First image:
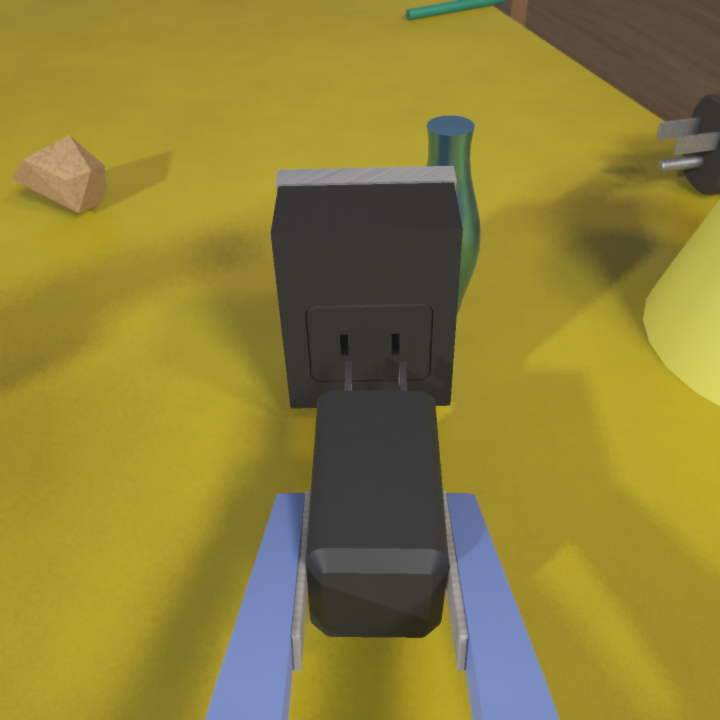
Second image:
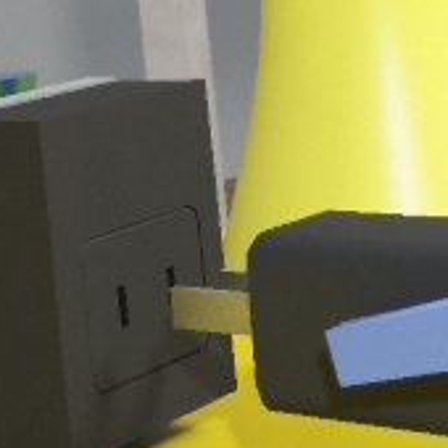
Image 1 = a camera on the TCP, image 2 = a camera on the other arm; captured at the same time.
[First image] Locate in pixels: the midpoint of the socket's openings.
[369, 344]

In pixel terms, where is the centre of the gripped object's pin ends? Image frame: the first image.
[375, 370]

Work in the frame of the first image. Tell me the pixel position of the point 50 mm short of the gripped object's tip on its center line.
[376, 547]

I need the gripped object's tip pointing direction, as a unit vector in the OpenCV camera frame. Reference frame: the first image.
[0.01, -0.66, 0.75]

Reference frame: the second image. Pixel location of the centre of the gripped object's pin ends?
[197, 297]

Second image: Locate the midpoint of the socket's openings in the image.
[147, 296]

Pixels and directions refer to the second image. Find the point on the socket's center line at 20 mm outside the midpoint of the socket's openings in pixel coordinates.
[243, 303]

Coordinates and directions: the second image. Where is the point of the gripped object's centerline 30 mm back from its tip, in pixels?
[349, 312]

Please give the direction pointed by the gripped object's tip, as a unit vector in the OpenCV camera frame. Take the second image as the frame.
[-0.79, 0.08, 0.61]

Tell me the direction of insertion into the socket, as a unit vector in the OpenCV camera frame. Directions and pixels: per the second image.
[-0.79, 0.10, 0.60]

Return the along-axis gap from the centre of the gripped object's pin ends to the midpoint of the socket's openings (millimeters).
9.6 mm

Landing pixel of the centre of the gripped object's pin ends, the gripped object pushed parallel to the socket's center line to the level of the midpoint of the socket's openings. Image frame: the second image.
[152, 294]

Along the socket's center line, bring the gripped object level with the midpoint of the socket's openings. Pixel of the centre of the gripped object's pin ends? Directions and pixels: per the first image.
[374, 344]

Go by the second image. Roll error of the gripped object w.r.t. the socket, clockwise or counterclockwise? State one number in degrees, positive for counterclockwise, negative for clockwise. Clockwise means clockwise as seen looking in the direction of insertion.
-1

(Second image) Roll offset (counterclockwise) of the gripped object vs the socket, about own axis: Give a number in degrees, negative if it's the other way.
-1

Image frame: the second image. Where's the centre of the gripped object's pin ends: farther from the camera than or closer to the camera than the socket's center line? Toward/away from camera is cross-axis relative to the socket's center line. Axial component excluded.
Farther

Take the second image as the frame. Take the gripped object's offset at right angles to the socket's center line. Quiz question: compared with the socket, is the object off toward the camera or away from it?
Away from it

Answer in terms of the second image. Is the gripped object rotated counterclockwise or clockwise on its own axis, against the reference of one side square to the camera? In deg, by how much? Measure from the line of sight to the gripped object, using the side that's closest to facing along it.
Counterclockwise, 16°

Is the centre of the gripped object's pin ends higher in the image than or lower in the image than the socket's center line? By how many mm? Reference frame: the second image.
Higher, 0.5 mm

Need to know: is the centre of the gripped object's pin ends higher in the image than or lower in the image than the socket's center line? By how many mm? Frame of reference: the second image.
Higher, 0.5 mm
